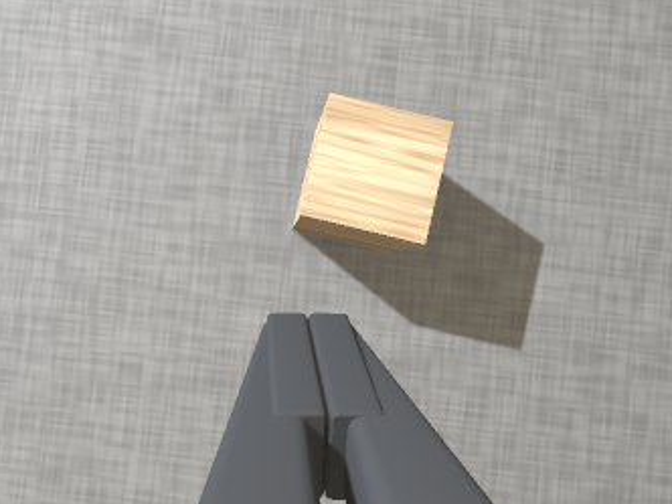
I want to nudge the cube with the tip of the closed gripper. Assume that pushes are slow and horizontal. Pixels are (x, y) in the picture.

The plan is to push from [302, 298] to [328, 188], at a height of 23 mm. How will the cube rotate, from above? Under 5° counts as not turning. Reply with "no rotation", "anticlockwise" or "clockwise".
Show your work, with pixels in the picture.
In the picture, it goes mostly up.
The center of mass is at [364, 181].
The push's line passes left of the center of mass.
Pushing up, left of the center of mass, turns it clockwise.
Answer: clockwise
